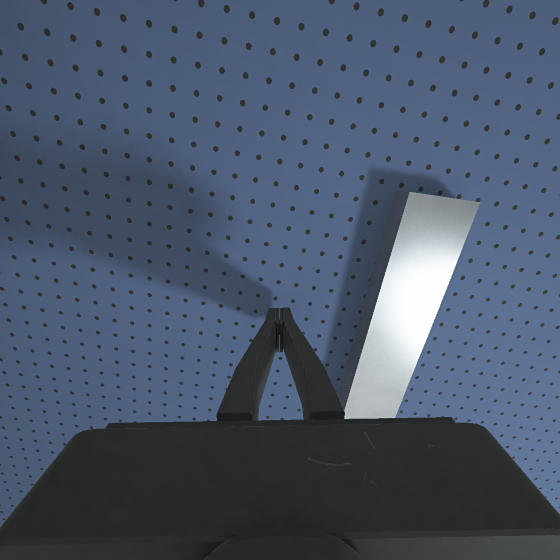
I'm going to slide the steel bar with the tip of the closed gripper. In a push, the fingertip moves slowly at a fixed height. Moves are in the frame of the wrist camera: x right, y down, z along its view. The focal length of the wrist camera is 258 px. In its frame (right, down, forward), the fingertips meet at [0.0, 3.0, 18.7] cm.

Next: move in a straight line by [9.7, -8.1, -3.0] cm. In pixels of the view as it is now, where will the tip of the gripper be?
[439, 196]

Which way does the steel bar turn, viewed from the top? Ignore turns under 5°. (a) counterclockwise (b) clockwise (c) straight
b

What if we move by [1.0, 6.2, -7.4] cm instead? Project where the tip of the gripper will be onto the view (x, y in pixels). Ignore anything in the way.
[302, 489]
